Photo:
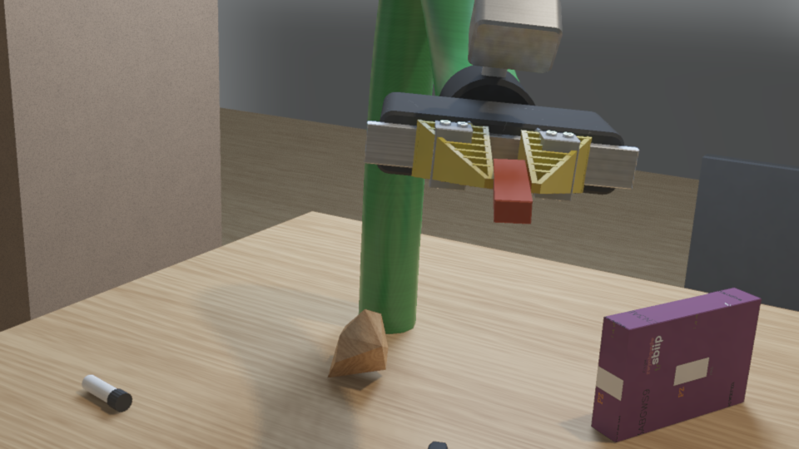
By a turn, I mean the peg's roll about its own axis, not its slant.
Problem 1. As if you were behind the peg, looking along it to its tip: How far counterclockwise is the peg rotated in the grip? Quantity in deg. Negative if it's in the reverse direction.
-4

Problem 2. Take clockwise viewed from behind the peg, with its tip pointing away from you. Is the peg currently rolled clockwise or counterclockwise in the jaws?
clockwise
